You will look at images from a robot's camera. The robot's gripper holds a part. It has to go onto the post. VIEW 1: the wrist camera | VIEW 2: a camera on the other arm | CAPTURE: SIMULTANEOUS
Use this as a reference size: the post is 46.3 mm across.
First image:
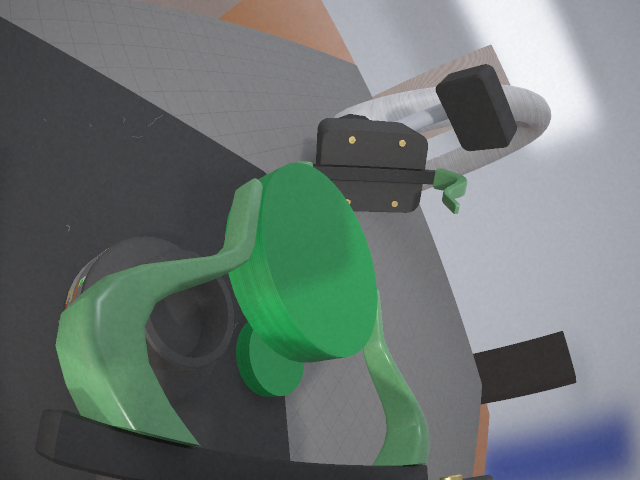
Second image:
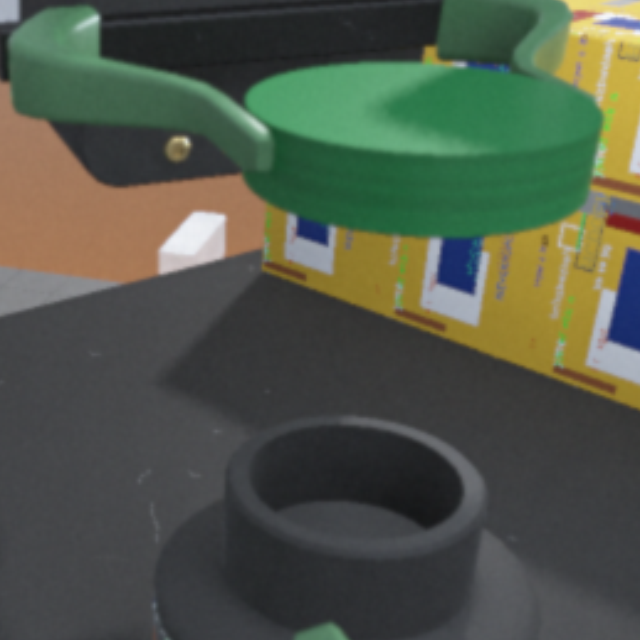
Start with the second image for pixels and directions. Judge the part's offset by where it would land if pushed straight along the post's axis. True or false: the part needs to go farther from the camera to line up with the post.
False

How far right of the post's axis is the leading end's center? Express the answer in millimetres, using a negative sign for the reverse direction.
3

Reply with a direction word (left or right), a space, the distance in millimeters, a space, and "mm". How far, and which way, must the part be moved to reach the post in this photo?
left 3 mm
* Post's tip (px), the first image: (191, 307)
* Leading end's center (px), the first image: (295, 267)
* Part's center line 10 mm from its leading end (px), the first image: (325, 257)
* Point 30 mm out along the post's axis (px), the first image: (245, 291)
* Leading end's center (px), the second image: (410, 178)
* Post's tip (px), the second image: (354, 477)
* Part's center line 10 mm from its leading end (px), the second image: (418, 113)
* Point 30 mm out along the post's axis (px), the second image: (372, 323)
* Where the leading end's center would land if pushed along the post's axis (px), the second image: (374, 472)
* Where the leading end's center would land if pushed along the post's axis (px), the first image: (182, 304)

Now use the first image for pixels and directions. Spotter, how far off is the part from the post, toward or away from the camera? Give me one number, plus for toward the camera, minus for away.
+4 mm

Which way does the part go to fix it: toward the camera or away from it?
Away from the camera, 4 mm.
